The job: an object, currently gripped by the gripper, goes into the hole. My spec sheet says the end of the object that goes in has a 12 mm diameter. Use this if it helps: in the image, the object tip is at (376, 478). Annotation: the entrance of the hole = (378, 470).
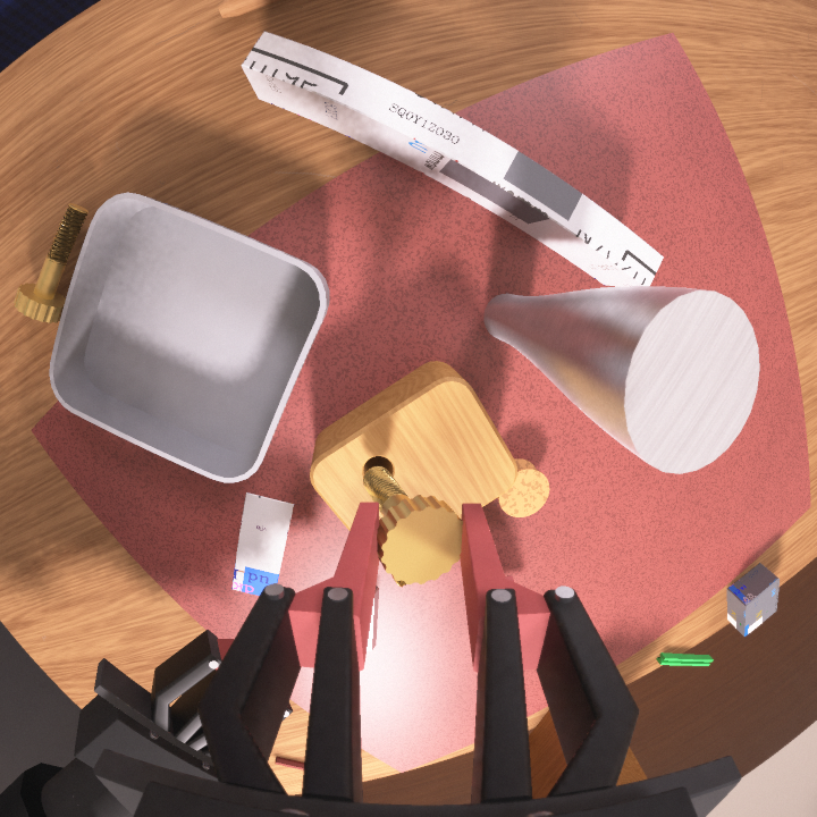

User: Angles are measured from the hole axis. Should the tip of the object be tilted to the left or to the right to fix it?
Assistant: The tip should be tilted to the right.
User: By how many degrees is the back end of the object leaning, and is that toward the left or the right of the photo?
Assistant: 13°, toward the right.
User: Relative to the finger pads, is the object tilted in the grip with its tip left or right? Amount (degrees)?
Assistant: 21 degrees left
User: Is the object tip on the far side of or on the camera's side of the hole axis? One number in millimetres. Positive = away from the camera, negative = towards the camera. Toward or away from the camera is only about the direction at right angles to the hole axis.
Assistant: -0.2
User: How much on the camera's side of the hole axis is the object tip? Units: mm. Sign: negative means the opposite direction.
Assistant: 0.2
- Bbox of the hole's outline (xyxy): [363, 456, 393, 484]
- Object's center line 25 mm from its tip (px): (395, 505)
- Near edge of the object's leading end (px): (374, 466)
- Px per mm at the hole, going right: 2.3
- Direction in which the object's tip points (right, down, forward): [-0.35, -0.28, 0.89]
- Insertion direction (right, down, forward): [-0.14, -0.30, 0.94]
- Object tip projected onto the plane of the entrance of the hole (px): (375, 470)
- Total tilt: 13 degrees
